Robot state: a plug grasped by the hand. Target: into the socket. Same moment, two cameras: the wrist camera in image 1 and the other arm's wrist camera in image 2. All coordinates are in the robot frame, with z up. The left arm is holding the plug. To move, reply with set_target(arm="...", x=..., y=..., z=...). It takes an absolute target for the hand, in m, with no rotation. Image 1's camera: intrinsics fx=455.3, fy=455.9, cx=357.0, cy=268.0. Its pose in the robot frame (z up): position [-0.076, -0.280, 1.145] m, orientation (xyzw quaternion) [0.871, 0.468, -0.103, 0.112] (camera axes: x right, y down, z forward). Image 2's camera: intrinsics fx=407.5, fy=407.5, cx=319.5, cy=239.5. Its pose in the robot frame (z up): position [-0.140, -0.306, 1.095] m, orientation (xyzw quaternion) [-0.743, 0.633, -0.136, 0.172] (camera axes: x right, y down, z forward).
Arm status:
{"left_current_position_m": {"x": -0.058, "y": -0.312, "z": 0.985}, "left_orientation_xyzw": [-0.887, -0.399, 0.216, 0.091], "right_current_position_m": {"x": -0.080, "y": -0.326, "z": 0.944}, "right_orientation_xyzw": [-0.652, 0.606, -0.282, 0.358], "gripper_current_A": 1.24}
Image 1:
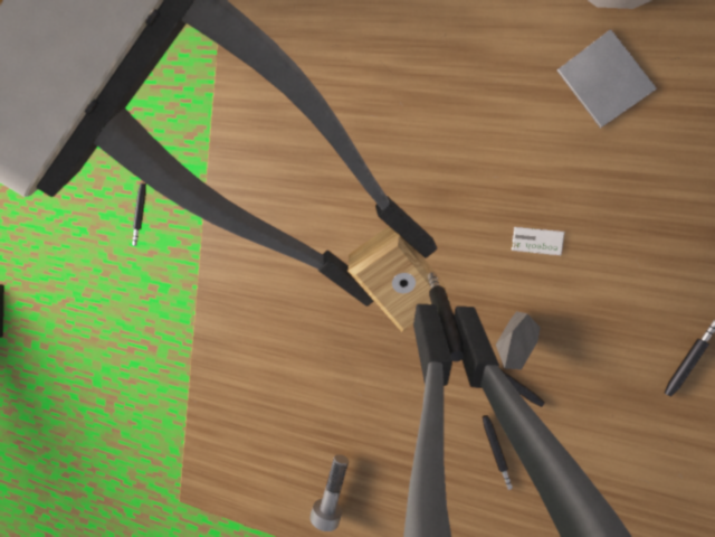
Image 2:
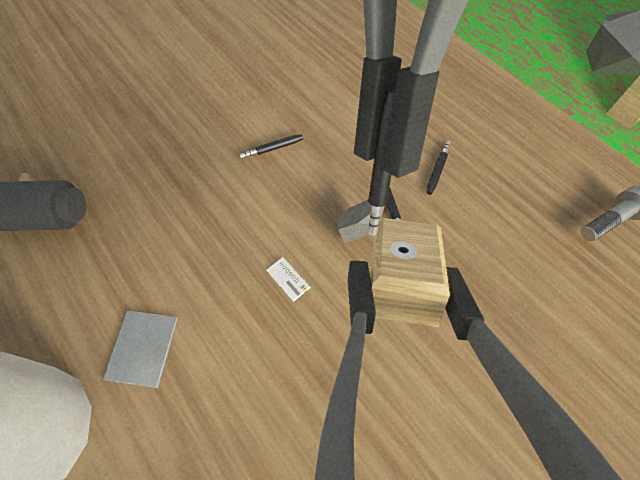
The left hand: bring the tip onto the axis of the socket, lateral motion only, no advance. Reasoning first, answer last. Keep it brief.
Now at {"x": -0.058, "y": -0.312, "z": 0.985}
Move by {"x": -0.002, "y": -0.012, "z": 0.001}
x: -0.058 - 0.002 = -0.060
y: -0.312 - 0.012 = -0.324
z: 0.985 + 0.001 = 0.986
Answer: set_target(arm="left", x=-0.060, y=-0.324, z=0.986)
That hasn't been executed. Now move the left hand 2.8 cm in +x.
set_target(arm="left", x=-0.030, y=-0.312, z=0.985)
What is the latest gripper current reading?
1.24 A
